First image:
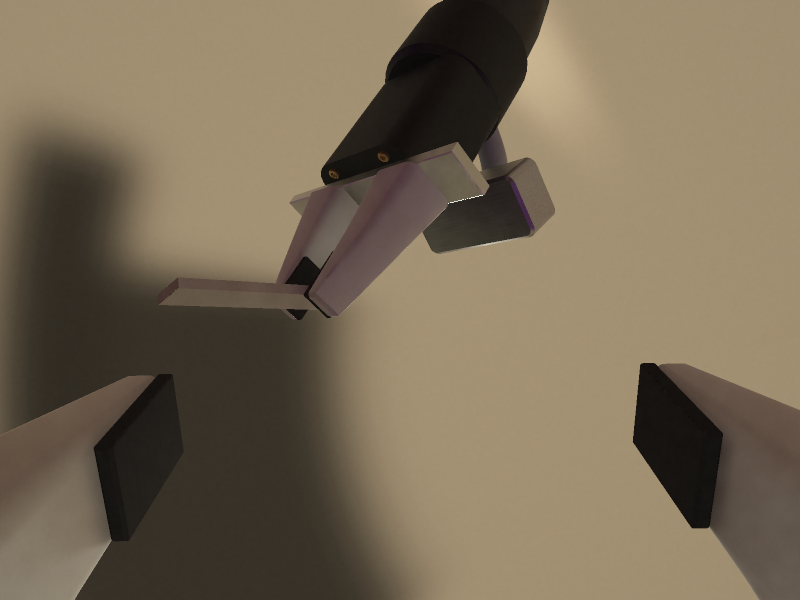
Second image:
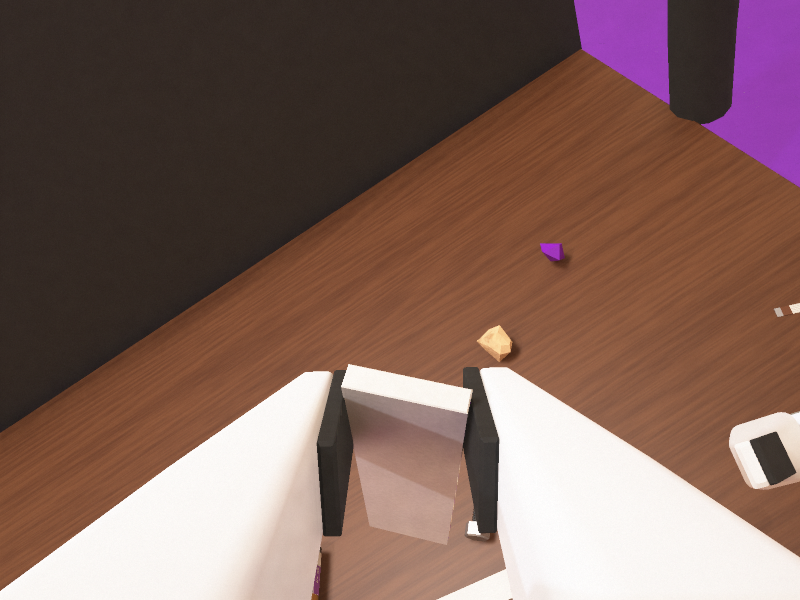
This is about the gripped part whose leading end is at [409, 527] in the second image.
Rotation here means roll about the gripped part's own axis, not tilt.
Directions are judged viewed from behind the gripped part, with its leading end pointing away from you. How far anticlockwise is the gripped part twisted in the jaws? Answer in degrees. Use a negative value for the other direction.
-15
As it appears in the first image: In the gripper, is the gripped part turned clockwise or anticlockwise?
anticlockwise
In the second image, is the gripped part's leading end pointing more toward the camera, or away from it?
away
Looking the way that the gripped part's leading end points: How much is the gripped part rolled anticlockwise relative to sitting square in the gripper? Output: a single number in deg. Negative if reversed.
-15
